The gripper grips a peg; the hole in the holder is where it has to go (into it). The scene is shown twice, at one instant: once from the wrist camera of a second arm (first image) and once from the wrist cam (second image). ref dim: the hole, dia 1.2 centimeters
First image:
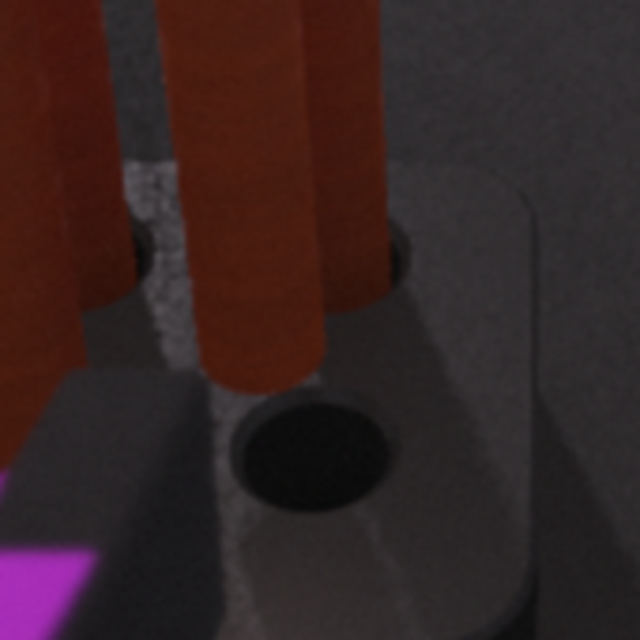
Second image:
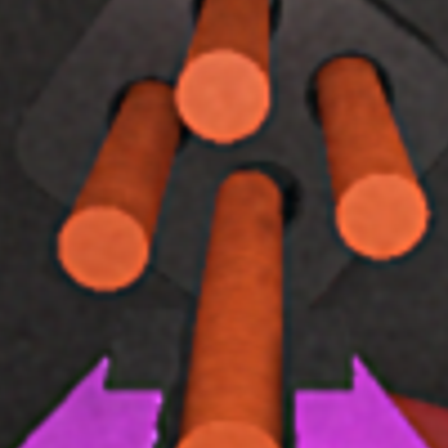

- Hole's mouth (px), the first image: (315, 448)
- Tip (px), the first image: (262, 349)
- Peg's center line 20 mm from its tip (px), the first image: (243, 163)
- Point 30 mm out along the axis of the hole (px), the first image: (296, 178)
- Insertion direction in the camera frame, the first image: [-0.06, 0.76, 0.64]
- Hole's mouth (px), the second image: (262, 202)
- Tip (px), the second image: (248, 202)
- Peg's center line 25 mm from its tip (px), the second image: (243, 263)
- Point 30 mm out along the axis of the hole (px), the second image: (261, 274)
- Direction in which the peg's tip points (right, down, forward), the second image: [0.01, -0.31, 0.95]
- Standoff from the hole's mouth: 10.1 mm
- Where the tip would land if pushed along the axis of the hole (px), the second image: (249, 181)
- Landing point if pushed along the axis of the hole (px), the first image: (269, 434)

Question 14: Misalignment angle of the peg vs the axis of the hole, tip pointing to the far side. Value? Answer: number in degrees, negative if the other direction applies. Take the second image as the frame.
0

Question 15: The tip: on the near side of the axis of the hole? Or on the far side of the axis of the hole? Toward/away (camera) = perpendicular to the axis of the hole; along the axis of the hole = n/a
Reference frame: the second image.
Near side

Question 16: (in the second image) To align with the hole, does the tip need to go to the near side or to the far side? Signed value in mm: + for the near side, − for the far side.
-3.4

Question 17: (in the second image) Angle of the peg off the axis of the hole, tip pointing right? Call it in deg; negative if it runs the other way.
0
